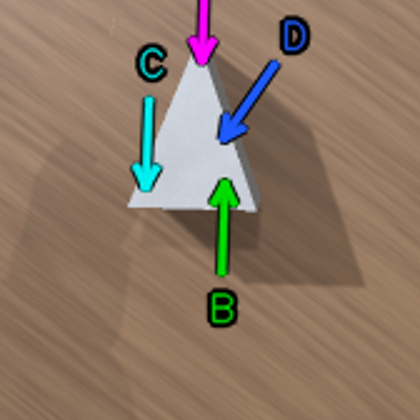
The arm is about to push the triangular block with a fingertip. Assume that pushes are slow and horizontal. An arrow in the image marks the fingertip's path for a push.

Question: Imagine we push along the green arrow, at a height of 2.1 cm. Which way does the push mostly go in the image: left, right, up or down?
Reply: up

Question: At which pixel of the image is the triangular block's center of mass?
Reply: (200, 149)

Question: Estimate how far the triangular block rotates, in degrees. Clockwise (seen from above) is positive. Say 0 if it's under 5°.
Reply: -24
